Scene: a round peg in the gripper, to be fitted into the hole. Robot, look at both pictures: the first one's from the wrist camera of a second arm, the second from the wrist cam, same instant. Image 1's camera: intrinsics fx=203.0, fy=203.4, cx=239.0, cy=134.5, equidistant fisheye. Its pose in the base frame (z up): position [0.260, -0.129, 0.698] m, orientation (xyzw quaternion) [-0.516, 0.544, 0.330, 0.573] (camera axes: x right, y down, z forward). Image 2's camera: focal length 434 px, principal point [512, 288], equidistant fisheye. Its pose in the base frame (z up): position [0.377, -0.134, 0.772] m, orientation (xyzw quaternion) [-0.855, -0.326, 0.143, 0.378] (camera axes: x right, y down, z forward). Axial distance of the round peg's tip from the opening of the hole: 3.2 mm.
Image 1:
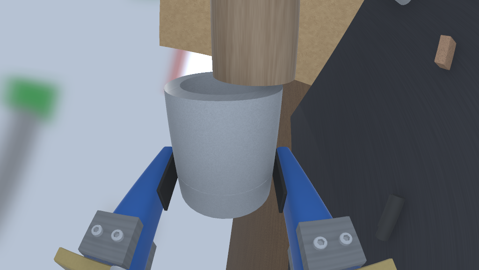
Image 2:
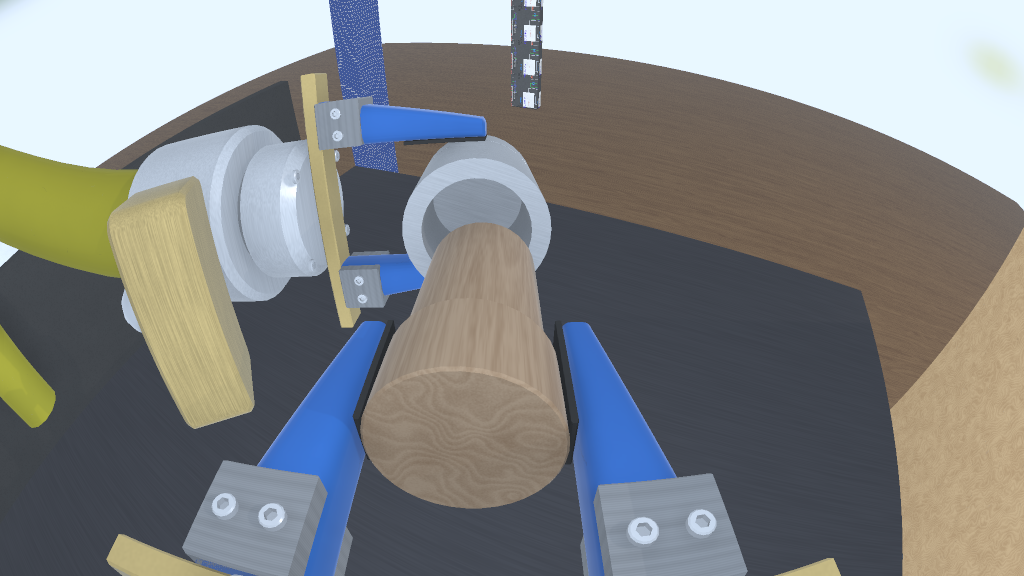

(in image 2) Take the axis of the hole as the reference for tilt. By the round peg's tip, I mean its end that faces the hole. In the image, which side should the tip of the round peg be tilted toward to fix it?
Left

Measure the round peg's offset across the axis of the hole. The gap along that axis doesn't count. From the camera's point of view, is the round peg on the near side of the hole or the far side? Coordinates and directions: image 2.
The far side.

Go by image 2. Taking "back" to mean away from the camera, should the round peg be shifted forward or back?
forward

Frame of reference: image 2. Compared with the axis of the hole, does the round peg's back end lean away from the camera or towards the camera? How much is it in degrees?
Towards, 1 deg
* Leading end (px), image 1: [254, 73]
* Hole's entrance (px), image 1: [223, 82]
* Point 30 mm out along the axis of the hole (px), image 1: [223, 2]
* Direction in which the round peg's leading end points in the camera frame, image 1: [0.00, 0.85, 0.53]
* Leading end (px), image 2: [482, 271]
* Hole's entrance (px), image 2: [476, 232]
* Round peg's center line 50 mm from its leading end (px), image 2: [471, 376]
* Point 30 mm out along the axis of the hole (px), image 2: [475, 277]
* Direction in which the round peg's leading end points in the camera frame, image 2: [-0.01, -0.45, 0.89]
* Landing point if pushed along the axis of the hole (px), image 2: [482, 266]
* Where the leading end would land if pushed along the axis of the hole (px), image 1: [253, 81]
